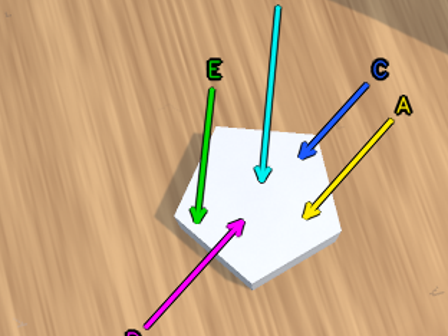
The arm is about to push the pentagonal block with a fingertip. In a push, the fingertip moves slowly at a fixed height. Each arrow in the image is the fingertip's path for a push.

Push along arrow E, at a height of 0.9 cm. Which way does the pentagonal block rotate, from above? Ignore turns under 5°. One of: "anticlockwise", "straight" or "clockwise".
anticlockwise
